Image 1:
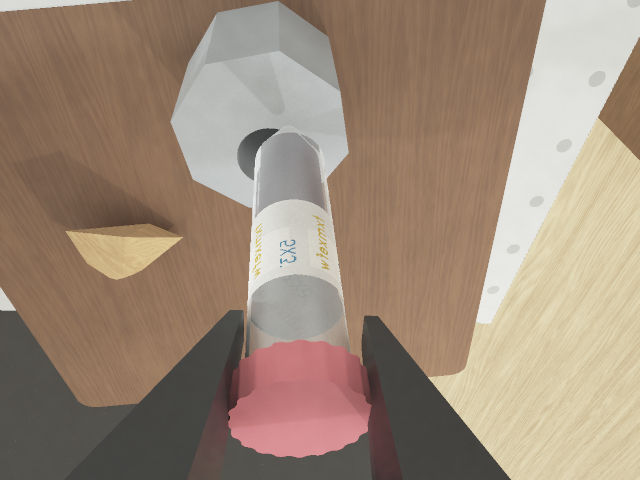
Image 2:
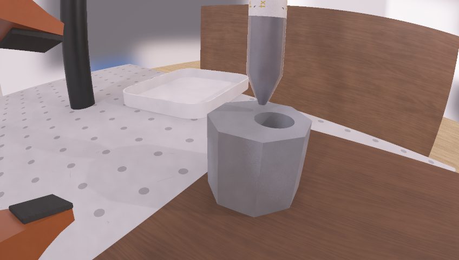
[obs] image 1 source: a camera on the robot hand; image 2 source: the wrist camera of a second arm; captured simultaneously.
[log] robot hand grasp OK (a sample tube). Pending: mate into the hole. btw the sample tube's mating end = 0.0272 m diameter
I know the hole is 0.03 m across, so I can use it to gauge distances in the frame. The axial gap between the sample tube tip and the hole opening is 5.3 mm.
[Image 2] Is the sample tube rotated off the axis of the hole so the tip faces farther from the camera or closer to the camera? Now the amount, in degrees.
0 deg
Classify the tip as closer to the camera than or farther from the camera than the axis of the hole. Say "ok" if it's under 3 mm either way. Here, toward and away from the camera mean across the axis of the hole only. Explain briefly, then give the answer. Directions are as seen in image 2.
Image 2: tip at (262, 104), hole at (274, 119)
Image 1: tip at (288, 132), hole at (270, 157)
Let g be the gap along the axis, d the offset away from image 2's camera, and s the offset to the right in image 2
s ≈ -10.3 mm
In image 2 it looks 10.4 mm out along the axis: 0.92 g + 0.38 d + 0.01 s = 10.4
In image 1 it looks 7.8 mm across the axis (right is positive): 0.87 d + 0.49 s = 7.8
Solving: g = 5.3 mm, d = 14.8 mm
Final answer: Farther
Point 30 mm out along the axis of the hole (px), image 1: (269, 196)
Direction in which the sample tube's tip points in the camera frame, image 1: [-0.06, -0.65, 0.76]
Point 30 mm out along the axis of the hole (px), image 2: (278, 79)
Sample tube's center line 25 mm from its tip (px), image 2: (264, 73)
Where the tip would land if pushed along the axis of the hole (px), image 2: (261, 111)
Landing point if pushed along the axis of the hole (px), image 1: (288, 126)
